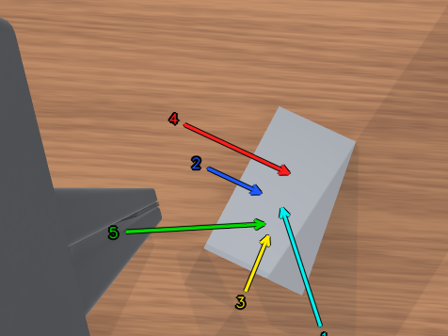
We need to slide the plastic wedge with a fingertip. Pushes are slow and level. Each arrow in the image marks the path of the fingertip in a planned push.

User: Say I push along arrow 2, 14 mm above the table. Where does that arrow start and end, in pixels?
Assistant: From (208, 168) to (259, 192)

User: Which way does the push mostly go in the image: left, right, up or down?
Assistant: right

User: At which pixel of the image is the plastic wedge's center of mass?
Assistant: (281, 204)

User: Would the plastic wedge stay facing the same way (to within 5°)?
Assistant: Yes
